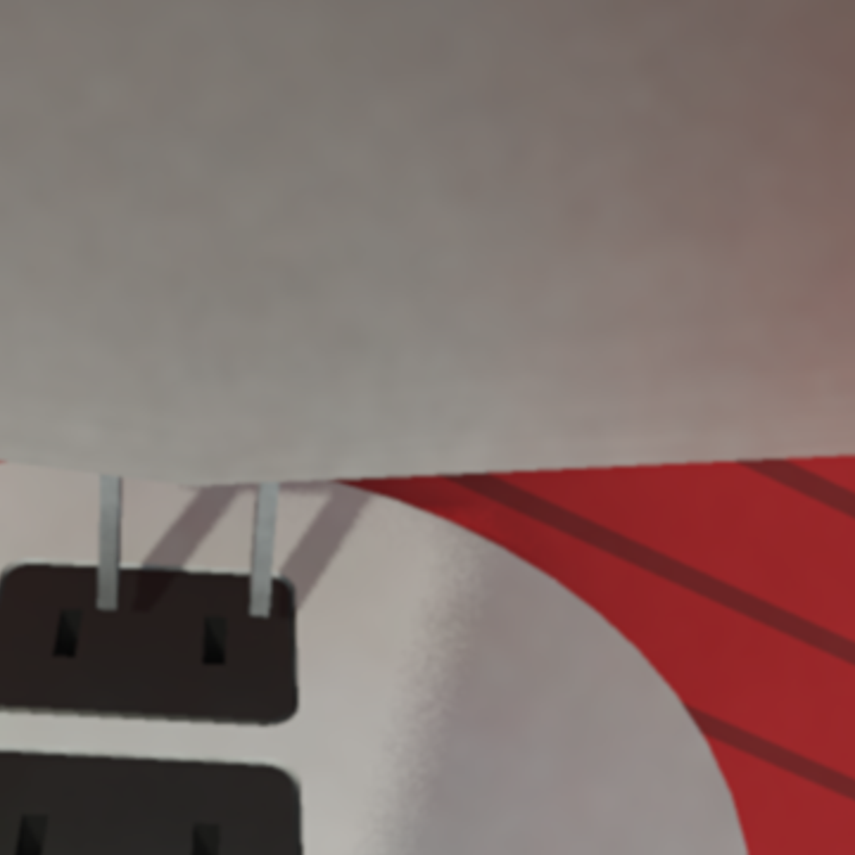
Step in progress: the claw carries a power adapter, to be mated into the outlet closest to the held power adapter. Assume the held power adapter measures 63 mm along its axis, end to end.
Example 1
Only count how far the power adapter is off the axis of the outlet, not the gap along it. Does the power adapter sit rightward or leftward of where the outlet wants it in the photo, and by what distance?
Rightward, 3.5 mm

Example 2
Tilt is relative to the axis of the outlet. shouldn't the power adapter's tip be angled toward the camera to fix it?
yes

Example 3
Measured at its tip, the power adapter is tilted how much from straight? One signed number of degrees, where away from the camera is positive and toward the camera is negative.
+5°

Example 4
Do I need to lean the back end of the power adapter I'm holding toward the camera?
No.
